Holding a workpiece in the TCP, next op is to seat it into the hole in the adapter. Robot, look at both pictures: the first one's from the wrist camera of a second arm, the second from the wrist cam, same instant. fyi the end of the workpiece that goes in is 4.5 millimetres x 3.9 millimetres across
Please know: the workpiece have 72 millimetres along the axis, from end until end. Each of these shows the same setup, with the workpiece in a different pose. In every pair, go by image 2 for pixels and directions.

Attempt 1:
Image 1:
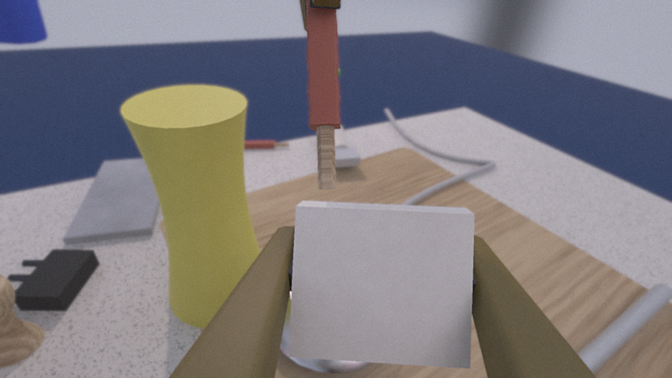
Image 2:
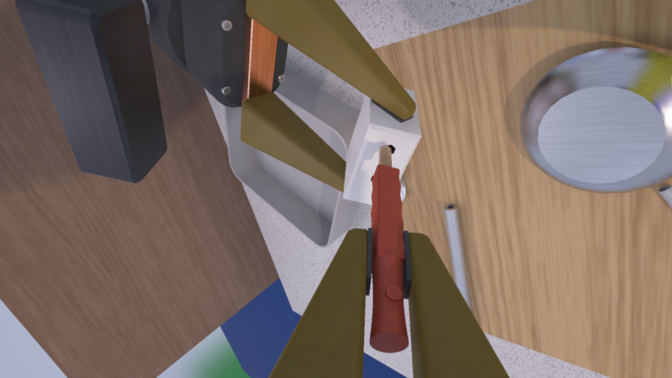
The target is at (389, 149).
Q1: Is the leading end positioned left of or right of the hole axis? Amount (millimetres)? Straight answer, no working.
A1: Left, 2 mm

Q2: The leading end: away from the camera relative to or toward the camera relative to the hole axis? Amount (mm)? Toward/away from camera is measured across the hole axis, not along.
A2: Toward, 2 mm

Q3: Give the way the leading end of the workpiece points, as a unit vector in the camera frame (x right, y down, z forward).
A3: [0.10, -0.63, 0.77]

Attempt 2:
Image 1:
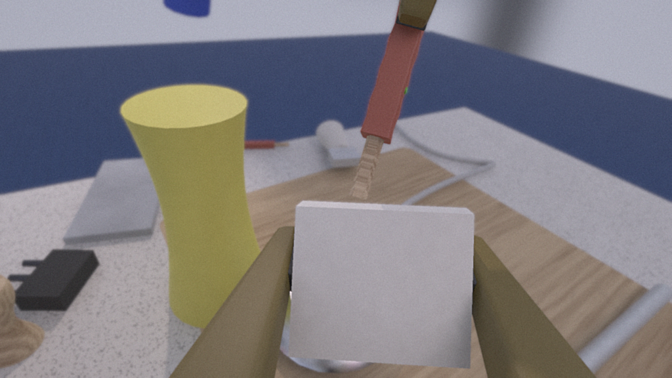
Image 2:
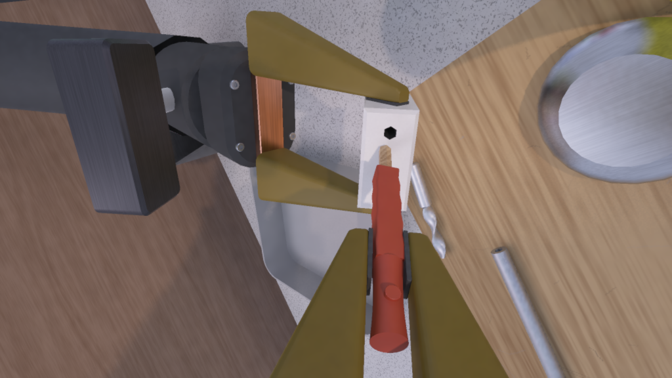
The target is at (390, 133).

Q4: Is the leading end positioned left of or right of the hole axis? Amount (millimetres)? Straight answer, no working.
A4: Left, 3 mm

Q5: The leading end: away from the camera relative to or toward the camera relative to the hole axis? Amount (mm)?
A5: Away, 5 mm

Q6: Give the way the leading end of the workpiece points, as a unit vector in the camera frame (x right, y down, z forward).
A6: [0.10, -0.63, 0.77]

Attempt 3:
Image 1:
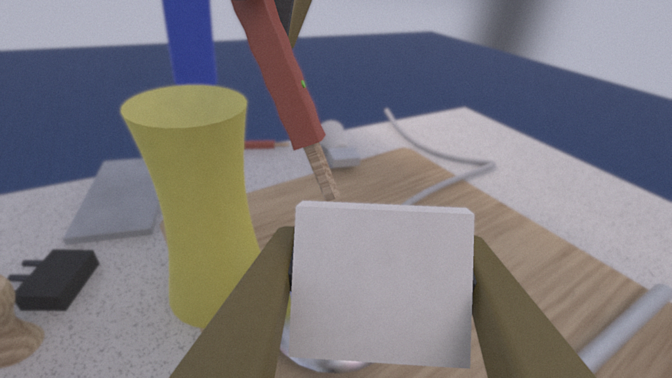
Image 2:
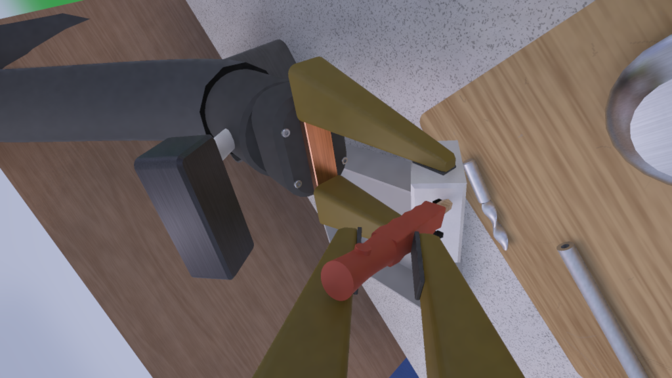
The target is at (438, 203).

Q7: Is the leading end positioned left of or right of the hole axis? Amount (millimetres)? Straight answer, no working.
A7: Right, 3 mm

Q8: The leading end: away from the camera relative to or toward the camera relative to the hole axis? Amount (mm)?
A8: 0 mm

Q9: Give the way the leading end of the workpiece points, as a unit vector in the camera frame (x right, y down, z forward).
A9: [0.56, -0.17, 0.81]
